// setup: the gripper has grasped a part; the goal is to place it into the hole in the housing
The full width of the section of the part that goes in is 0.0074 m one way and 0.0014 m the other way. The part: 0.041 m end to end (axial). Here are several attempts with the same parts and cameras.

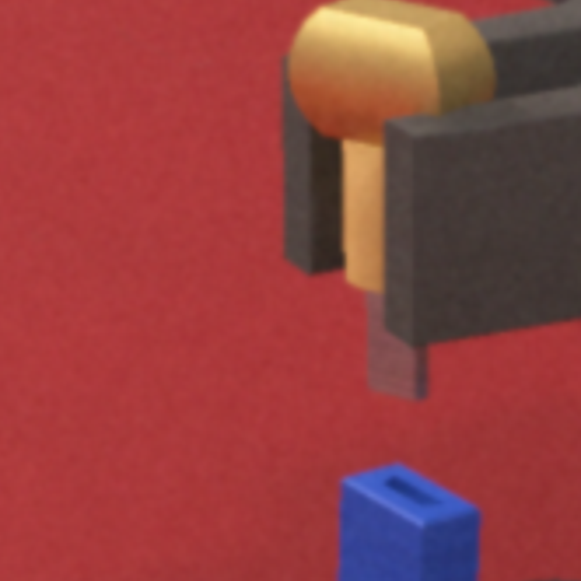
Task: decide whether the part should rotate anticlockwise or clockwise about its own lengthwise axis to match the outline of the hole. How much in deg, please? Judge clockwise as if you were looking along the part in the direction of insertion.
17° clockwise

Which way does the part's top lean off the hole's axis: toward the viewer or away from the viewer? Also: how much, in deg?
0°
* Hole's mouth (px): (410, 491)

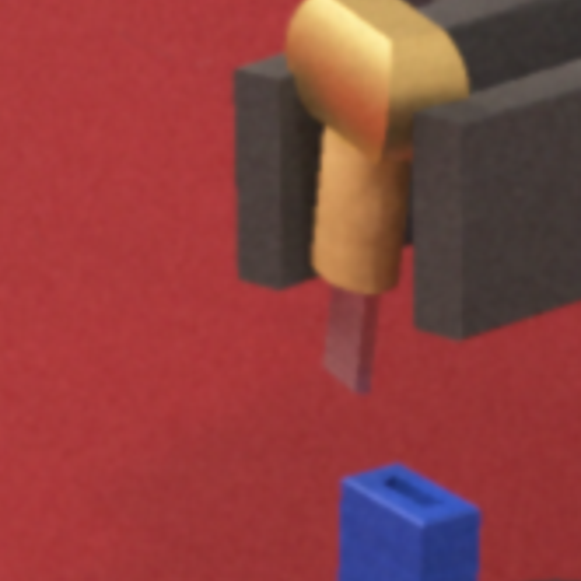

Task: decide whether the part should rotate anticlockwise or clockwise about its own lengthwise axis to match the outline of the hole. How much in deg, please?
4° anticlockwise

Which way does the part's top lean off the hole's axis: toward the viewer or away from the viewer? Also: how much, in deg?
6° toward
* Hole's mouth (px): (410, 491)

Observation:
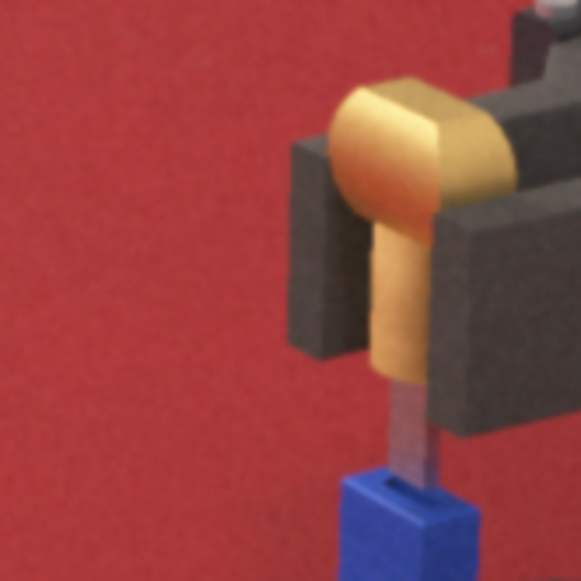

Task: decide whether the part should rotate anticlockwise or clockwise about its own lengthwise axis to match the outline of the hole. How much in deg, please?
0°

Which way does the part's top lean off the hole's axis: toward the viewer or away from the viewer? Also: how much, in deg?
0°
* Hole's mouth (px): (410, 491)

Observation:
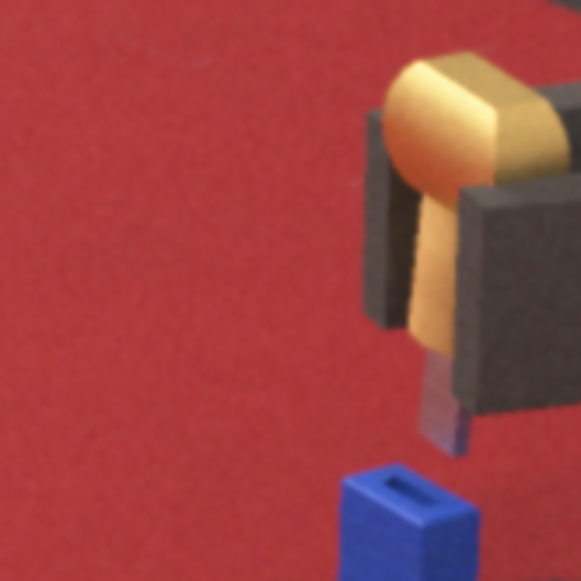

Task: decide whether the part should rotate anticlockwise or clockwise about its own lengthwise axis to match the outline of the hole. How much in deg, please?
1° anticlockwise

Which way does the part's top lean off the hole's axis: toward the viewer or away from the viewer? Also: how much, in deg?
5° toward
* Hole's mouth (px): (410, 491)

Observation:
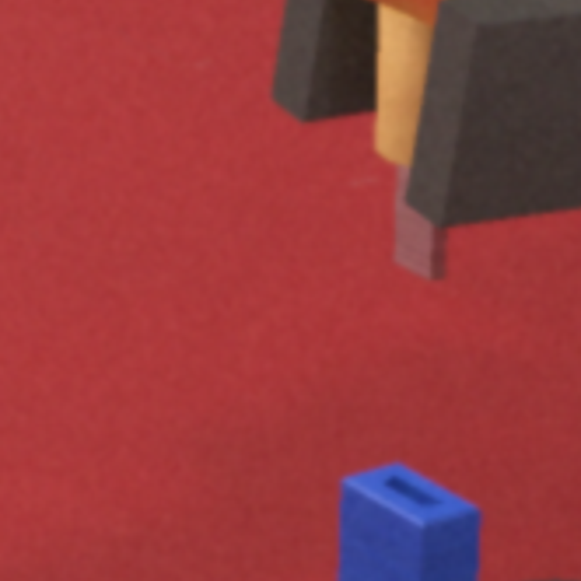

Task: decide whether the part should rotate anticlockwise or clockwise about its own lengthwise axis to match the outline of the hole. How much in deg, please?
0°

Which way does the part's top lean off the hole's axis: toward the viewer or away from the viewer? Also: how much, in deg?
0°
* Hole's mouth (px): (410, 491)

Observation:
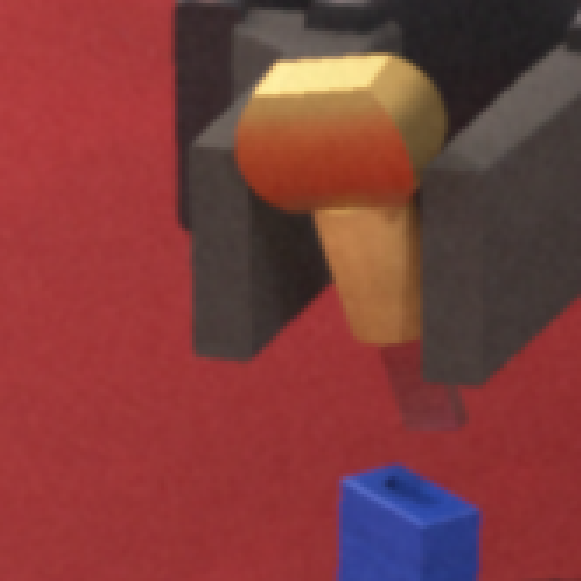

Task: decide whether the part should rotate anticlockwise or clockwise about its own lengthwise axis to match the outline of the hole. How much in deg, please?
30° clockwise

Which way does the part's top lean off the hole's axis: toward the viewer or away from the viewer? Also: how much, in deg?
7° toward
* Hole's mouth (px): (410, 491)

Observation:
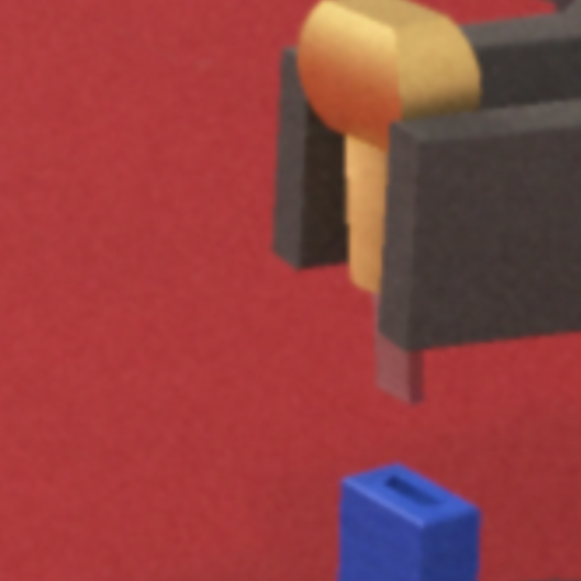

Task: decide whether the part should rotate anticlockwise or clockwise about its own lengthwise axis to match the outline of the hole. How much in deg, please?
3° anticlockwise

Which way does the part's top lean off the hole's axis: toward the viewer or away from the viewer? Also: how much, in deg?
1° away
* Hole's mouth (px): (410, 491)

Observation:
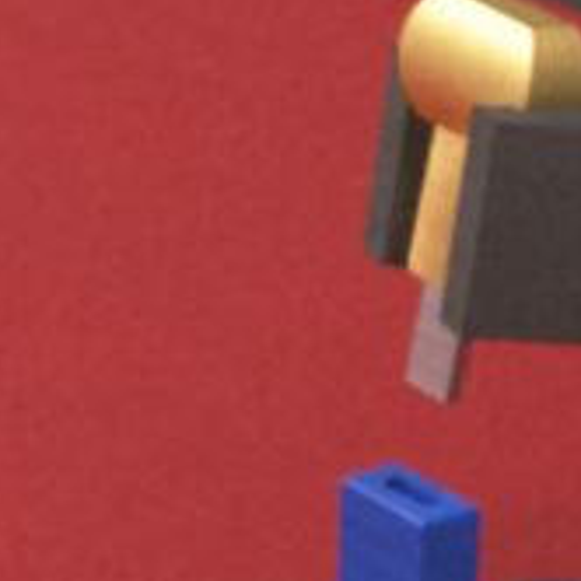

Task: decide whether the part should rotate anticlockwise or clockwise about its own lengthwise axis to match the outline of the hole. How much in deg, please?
5° clockwise

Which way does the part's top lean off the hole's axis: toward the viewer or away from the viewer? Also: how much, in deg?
2° away
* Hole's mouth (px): (410, 491)
